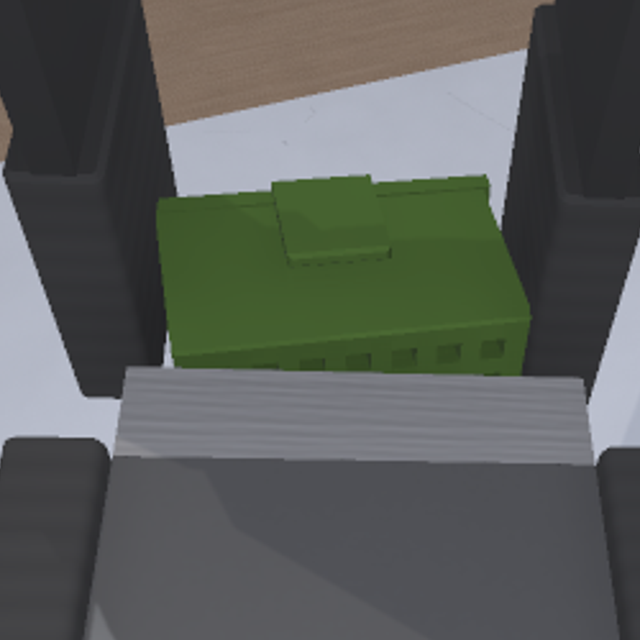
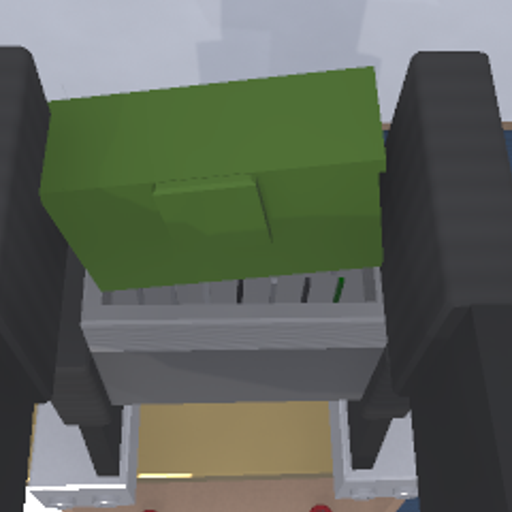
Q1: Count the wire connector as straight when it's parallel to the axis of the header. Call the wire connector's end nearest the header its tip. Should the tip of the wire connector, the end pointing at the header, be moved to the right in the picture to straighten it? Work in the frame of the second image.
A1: No
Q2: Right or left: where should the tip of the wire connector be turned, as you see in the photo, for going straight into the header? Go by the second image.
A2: left
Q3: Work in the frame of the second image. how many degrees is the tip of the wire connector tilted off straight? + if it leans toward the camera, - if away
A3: +2.9°
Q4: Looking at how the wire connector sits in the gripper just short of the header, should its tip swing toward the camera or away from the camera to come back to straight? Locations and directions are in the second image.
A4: Its tip should swing 2.9° away from the camera.
